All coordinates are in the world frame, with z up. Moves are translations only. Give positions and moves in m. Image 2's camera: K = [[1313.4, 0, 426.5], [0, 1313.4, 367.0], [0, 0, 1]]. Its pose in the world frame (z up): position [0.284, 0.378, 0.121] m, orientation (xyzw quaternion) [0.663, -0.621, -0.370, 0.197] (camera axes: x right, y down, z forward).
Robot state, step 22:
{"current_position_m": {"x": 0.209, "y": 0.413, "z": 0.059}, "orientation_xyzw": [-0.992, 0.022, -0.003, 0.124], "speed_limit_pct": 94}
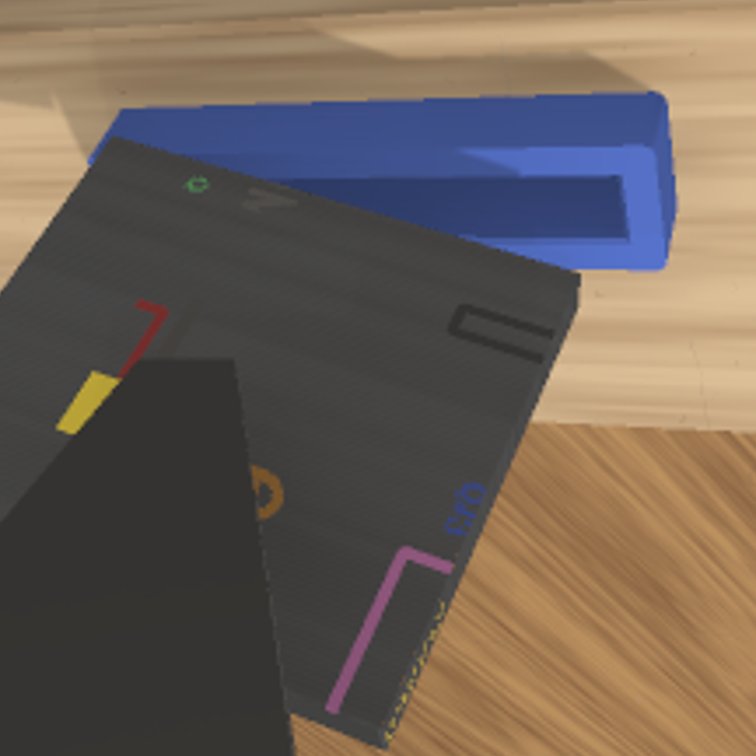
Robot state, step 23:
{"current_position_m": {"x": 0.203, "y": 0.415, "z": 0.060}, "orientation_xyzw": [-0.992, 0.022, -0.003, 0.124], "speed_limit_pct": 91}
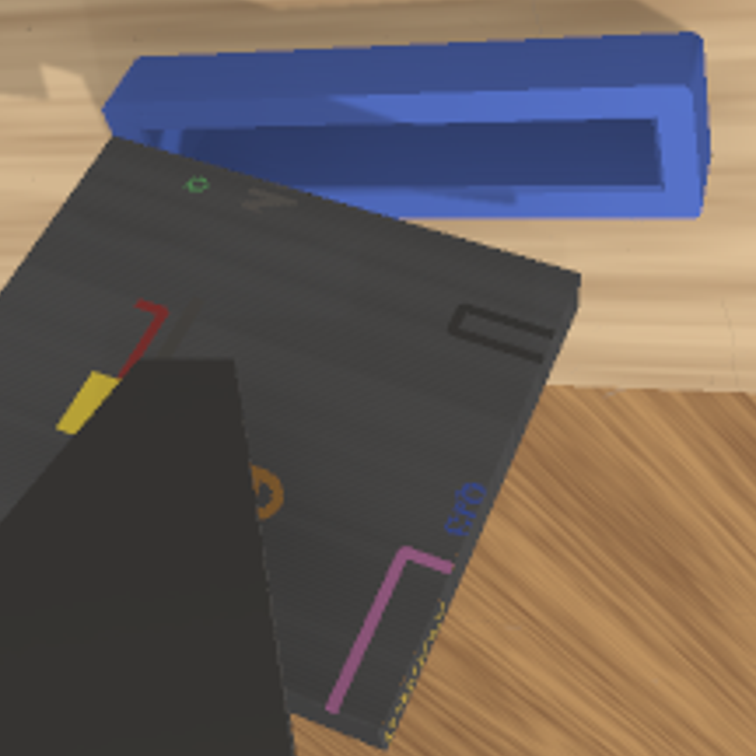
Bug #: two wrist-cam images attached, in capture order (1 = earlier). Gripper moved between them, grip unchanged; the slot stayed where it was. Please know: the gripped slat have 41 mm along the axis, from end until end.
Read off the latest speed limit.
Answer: 91%

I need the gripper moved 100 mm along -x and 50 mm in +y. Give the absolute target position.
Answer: {"x": 0.103, "y": 0.465, "z": 0.060}

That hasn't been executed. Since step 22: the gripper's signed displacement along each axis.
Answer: {"x": -0.006, "y": 0.002, "z": 0.001}

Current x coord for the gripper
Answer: 0.203

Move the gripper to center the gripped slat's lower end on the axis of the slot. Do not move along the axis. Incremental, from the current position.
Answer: {"x": 0.003, "y": -0.004, "z": 0.000}
